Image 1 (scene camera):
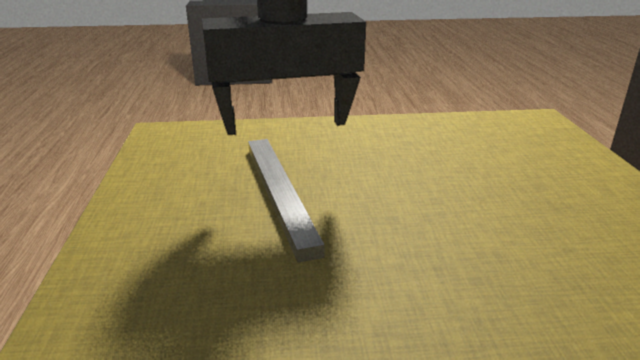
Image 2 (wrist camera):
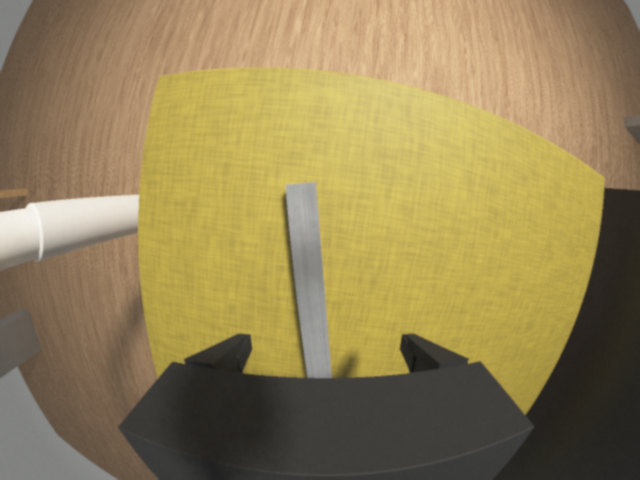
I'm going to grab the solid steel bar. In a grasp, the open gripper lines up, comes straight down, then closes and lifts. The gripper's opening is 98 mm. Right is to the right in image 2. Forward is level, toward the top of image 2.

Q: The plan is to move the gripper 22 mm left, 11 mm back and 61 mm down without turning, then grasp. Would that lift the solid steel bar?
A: Yes.
